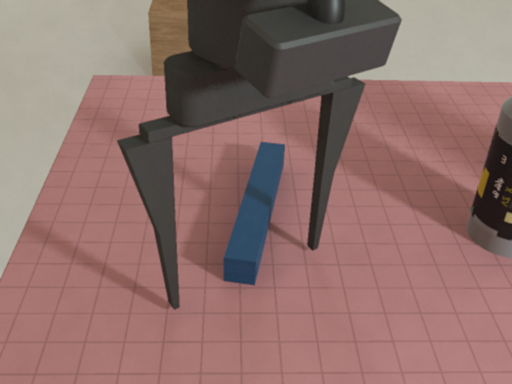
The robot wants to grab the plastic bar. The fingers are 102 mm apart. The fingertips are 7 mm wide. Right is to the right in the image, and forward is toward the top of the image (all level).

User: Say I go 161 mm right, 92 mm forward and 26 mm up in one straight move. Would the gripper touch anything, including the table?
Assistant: Yes
